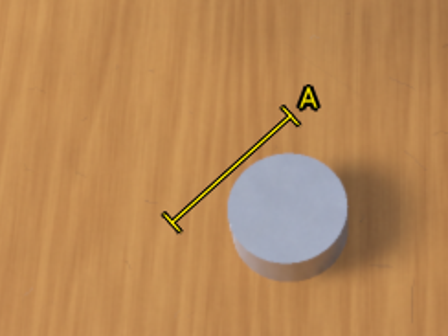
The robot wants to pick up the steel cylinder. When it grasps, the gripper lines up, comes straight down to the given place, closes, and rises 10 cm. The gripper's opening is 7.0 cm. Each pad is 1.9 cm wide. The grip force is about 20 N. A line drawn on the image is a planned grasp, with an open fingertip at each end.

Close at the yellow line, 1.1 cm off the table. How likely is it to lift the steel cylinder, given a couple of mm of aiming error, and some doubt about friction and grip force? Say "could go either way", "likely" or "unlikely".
unlikely
